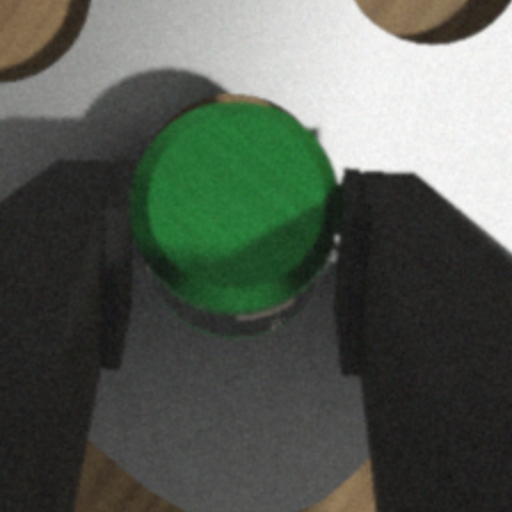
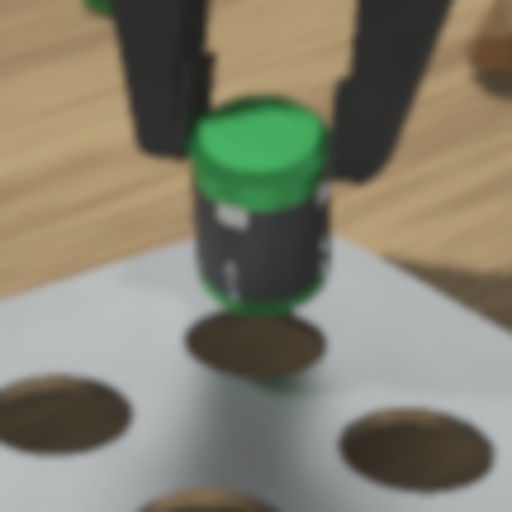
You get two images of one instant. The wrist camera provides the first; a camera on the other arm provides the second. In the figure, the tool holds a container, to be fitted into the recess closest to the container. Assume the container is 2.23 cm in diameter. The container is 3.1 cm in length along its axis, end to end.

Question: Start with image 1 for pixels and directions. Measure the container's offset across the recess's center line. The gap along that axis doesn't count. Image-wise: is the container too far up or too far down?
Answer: Too far down

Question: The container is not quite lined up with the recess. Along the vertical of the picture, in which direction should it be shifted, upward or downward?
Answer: Upward

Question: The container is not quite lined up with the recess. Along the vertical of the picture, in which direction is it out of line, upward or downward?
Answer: Downward

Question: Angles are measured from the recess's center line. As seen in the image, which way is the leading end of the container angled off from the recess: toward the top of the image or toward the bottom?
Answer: bottom

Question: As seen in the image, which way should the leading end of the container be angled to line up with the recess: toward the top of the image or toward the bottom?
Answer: top

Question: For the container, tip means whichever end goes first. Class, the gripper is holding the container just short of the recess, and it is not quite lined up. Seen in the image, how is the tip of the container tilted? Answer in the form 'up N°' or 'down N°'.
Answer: down 17.1°
